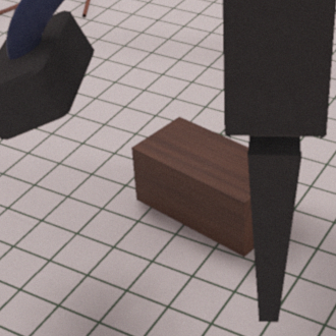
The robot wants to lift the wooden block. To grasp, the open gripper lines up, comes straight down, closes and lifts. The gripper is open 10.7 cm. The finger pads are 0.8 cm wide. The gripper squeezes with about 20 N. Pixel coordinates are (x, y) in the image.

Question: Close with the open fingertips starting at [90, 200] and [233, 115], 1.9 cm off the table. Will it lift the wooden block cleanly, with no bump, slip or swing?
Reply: Yes.
